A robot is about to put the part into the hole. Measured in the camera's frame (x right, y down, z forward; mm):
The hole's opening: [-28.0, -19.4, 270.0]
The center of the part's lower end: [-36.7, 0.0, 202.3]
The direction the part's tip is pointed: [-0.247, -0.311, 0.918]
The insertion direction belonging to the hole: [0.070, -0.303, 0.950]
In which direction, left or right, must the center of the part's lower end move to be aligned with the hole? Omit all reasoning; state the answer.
right

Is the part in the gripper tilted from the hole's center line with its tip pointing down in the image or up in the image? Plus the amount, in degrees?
up, 1 degree

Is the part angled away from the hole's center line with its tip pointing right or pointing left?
left

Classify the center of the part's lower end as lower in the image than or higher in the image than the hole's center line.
higher
